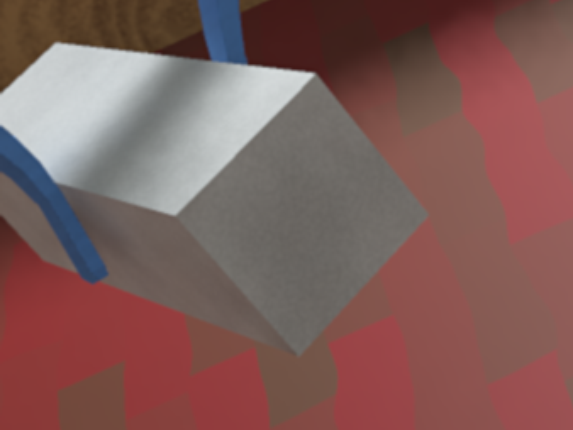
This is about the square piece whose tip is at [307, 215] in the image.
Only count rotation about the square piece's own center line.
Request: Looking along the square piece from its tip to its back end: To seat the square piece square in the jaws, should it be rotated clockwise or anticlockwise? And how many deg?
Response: 16.1° clockwise
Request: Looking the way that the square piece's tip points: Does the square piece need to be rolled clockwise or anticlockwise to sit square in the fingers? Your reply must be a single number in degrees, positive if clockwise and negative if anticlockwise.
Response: -16.1
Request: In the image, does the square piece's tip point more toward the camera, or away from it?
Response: Toward
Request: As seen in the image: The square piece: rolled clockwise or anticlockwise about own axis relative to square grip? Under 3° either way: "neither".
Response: Anticlockwise
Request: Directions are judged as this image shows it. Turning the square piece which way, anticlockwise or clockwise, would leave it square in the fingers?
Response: Clockwise
